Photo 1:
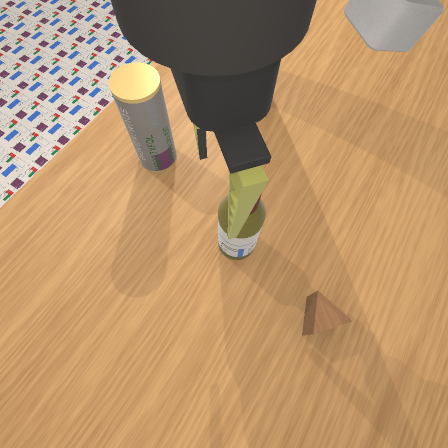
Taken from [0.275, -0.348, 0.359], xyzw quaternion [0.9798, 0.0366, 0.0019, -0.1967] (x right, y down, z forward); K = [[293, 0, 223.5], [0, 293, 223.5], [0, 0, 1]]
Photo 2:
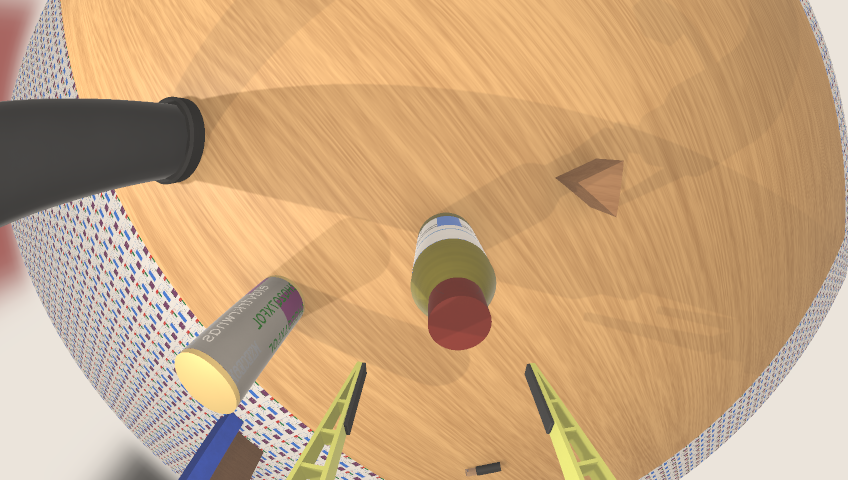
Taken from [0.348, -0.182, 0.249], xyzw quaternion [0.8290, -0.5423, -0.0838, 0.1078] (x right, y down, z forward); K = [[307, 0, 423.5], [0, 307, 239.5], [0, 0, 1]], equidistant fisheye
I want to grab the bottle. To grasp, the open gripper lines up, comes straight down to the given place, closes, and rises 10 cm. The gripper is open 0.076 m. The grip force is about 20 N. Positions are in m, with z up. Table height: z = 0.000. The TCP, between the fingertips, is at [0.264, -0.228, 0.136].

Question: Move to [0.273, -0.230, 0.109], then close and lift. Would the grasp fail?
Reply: Yes.

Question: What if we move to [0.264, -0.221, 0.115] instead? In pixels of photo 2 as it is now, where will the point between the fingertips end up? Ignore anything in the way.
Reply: [433, 341]
